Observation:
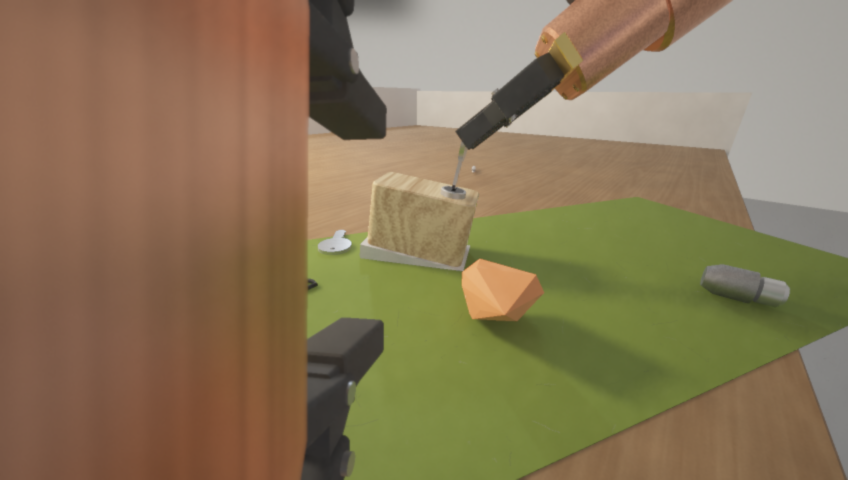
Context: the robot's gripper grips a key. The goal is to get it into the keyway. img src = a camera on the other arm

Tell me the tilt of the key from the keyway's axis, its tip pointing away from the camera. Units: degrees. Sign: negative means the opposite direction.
-8
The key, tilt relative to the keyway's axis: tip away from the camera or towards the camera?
Towards
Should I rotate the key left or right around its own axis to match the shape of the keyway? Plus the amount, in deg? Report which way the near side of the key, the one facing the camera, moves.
Can't tell exactly from this view: somewhere between 5° left and 33° right. A closer look or another angle would help.
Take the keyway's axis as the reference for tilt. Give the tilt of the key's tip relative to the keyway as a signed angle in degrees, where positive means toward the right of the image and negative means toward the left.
-3°
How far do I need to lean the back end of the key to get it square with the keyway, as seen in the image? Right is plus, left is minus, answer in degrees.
-3°
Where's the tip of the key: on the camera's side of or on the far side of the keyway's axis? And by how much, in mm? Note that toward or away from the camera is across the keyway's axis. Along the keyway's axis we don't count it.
Hard to tell from this view: probably between 0.0 mm and 11.0 mm to the far side. A closer look or another angle would help.
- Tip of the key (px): (453, 188)
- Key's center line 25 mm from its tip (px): (462, 153)
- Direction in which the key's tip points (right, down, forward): [-0.22, 0.92, 0.31]
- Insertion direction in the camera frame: [-0.16, 0.89, 0.43]
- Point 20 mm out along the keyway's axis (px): (459, 161)
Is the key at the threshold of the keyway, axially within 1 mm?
Yes
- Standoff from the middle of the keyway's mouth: 0.4 mm
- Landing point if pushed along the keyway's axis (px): (453, 188)
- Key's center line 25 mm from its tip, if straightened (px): (460, 153)
